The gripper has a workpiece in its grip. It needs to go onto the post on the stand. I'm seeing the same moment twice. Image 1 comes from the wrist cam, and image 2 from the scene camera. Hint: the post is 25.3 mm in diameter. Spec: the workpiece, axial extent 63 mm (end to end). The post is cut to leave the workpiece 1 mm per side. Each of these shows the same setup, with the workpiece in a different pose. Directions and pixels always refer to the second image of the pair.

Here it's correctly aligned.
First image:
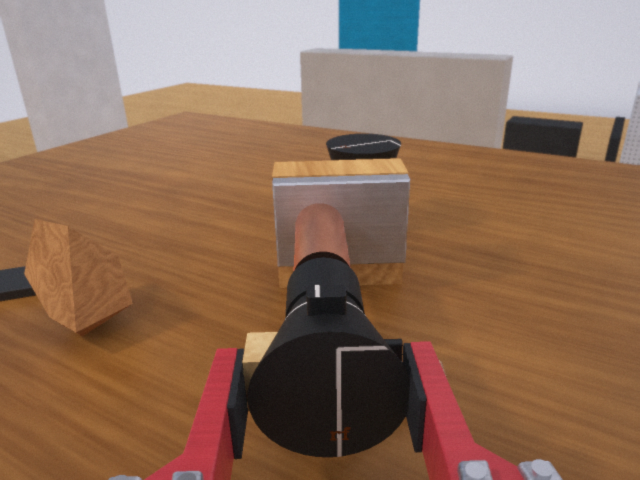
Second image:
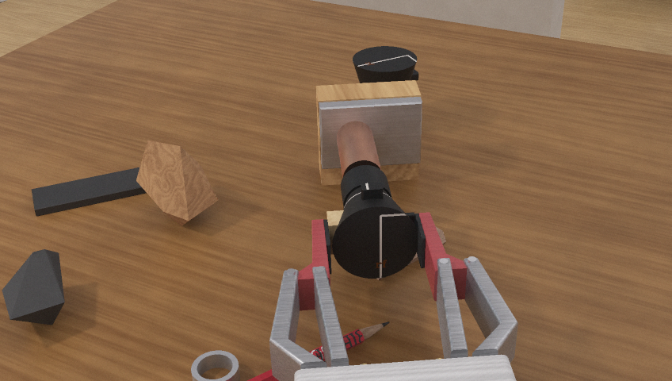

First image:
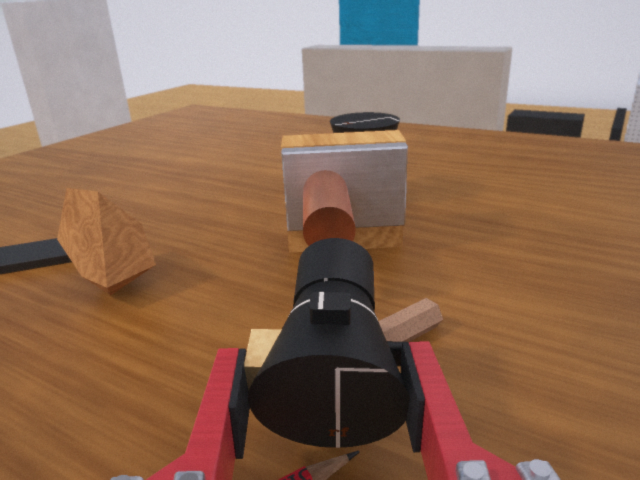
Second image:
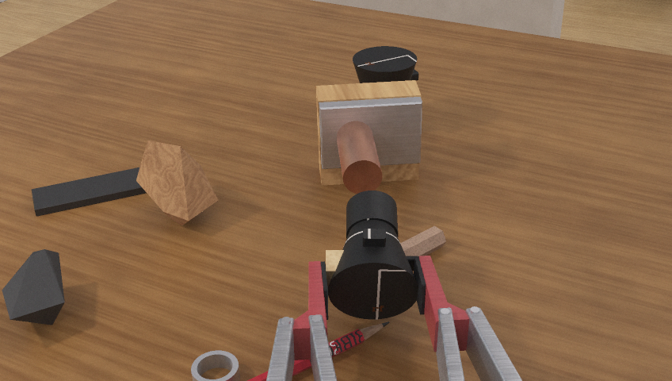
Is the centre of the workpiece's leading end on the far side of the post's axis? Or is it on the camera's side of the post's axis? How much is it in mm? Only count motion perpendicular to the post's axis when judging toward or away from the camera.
3.6 mm to the camera's side

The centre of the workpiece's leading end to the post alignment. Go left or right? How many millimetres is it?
1.7 mm left

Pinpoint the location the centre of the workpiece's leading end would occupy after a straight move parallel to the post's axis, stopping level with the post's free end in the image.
(364, 172)

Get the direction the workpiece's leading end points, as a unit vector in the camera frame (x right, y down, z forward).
[0.01, -0.71, 0.70]

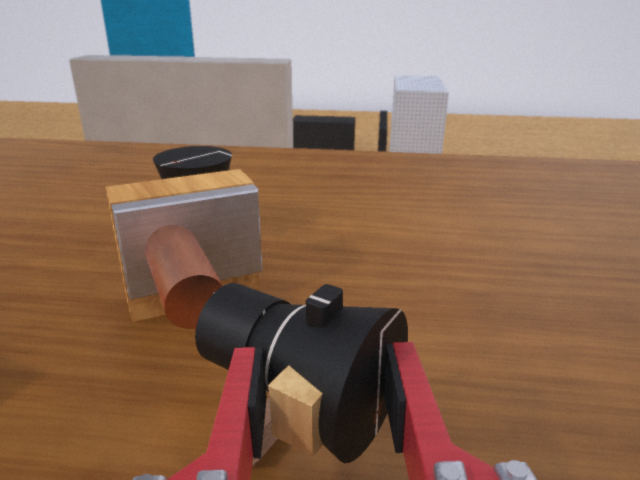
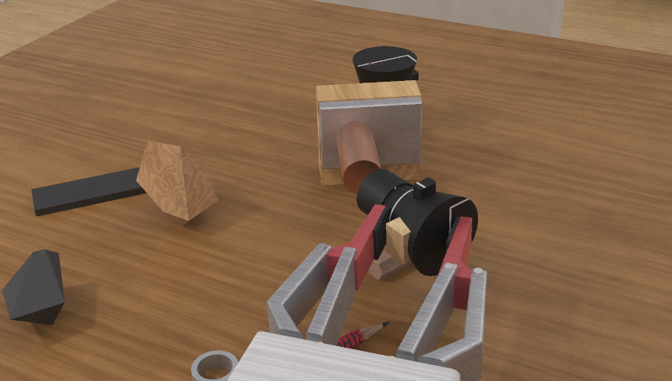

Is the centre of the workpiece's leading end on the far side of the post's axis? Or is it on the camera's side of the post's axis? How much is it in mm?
3.0 mm to the camera's side

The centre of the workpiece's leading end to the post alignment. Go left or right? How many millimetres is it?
6.2 mm left

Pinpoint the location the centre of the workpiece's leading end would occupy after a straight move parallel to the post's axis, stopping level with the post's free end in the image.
(371, 171)

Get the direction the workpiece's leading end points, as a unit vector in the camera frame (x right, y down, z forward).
[-0.60, -0.41, 0.69]

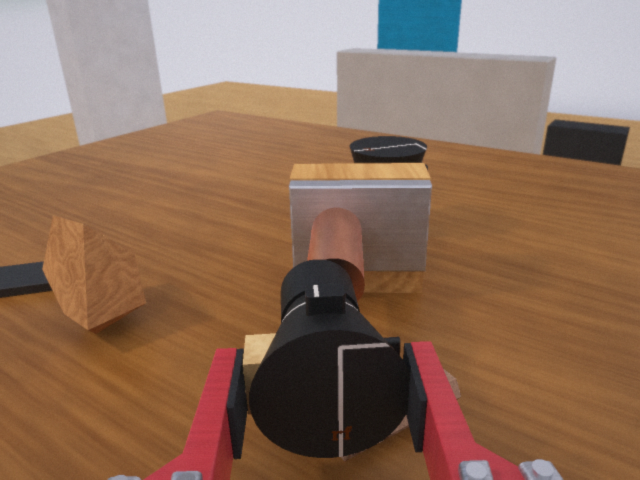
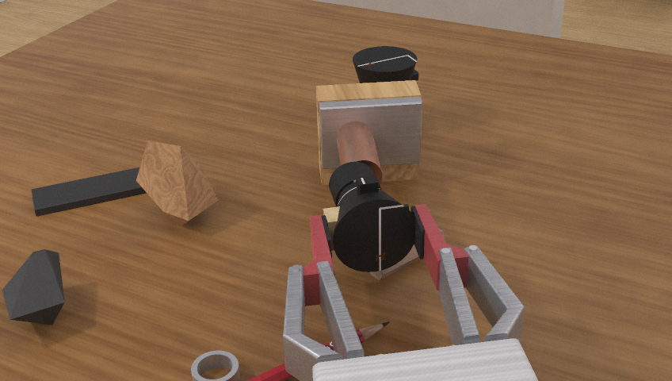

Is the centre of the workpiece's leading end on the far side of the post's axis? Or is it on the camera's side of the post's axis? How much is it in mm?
0.4 mm to the far side

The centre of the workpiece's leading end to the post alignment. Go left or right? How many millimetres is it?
7.3 mm right

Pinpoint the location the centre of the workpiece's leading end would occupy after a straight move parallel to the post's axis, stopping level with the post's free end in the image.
(351, 180)

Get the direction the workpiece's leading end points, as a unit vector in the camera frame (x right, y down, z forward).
[-0.20, -0.50, 0.84]

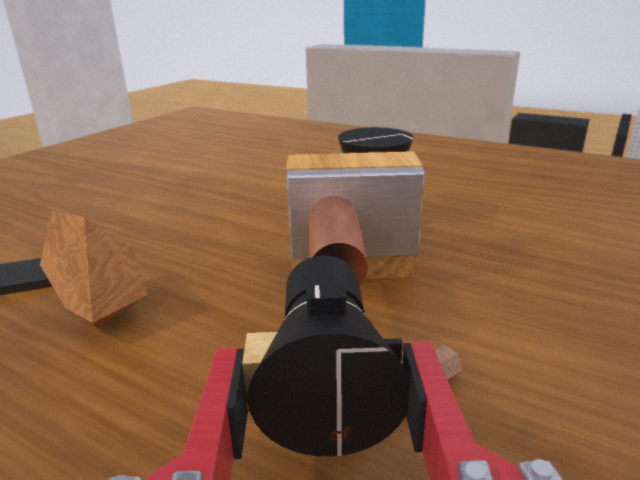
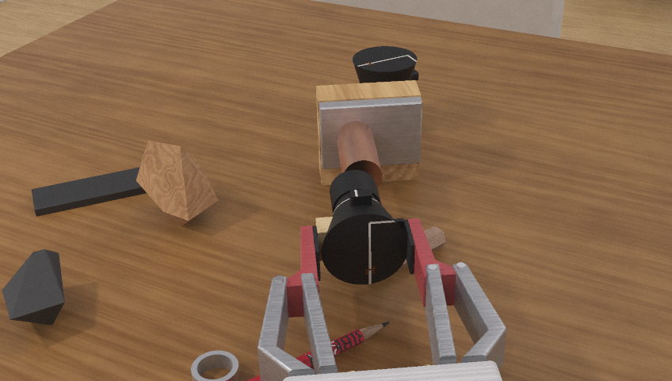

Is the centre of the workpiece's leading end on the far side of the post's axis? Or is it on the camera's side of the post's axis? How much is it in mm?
0.7 mm to the far side

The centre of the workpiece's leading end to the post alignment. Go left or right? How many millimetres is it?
7.3 mm right

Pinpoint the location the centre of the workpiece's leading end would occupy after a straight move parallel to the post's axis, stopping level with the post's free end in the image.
(351, 180)

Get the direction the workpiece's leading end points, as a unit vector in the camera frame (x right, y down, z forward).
[-0.09, -0.54, 0.84]

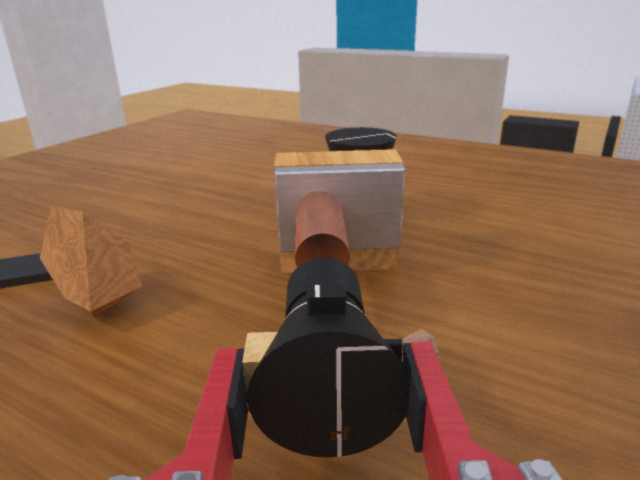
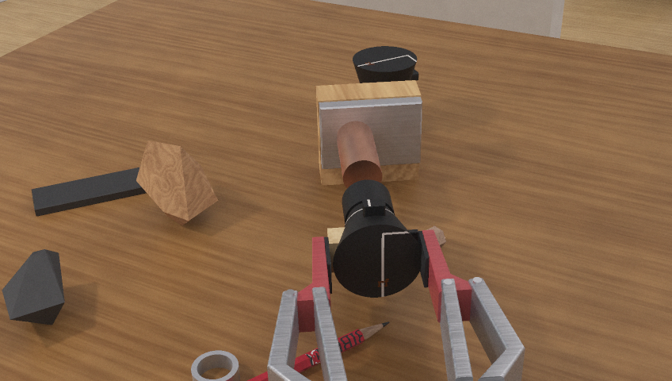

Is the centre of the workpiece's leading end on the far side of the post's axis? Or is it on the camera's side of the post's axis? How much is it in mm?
0.2 mm to the far side

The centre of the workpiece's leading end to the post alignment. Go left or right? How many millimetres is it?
0.6 mm right

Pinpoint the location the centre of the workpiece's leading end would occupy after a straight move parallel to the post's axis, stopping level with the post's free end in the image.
(361, 178)

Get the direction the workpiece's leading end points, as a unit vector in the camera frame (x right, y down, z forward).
[-0.07, -0.53, 0.85]
